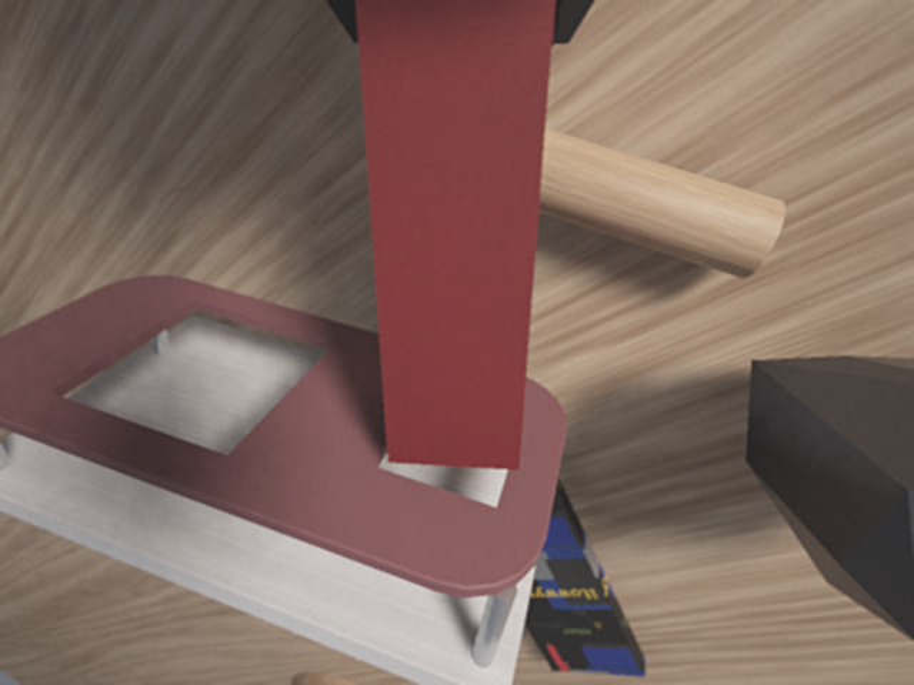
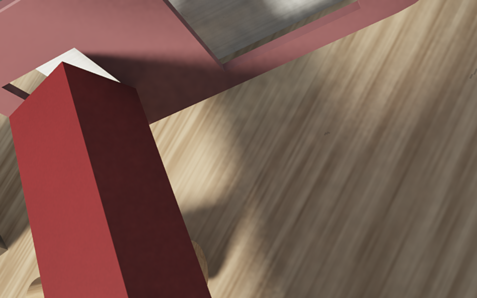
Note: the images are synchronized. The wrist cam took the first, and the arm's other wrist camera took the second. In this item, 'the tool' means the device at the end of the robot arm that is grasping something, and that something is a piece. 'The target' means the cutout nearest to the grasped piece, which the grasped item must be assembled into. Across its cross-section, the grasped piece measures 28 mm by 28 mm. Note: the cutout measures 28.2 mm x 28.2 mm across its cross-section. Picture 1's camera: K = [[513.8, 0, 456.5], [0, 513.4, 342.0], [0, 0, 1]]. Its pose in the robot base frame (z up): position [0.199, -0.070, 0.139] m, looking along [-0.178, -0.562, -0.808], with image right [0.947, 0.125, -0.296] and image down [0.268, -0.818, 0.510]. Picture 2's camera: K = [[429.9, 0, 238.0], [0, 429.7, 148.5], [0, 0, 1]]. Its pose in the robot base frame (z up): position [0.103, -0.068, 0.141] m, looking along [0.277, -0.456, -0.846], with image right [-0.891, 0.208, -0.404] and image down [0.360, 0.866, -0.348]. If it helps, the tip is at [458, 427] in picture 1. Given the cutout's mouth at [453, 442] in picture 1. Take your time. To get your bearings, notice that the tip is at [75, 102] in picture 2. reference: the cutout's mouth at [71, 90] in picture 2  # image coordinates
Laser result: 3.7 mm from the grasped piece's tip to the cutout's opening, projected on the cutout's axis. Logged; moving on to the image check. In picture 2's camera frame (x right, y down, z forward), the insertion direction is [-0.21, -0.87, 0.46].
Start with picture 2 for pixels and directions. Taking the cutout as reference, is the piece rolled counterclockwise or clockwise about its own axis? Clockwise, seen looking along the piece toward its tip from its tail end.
counterclockwise
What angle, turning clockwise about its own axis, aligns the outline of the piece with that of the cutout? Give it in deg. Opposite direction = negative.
+12
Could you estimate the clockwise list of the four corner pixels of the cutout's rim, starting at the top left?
[1, 87], [74, 47], [134, 93], [69, 124]
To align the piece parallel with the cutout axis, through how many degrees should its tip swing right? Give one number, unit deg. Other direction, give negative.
+10
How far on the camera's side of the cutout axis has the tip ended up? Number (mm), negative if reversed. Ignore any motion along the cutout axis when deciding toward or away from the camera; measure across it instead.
-1.3
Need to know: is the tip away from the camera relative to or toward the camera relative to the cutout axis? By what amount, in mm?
1.3 mm away
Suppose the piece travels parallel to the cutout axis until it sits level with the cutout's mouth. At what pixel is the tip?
[74, 92]
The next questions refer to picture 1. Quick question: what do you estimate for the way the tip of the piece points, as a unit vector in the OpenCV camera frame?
[-0.01, 0.89, 0.45]
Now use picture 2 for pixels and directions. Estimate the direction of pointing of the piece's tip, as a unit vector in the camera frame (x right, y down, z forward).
[-0.38, -0.83, 0.41]
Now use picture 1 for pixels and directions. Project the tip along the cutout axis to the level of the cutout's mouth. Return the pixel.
[456, 438]
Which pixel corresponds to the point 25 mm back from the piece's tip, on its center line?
[458, 332]
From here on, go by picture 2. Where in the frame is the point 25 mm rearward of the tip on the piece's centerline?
[93, 167]
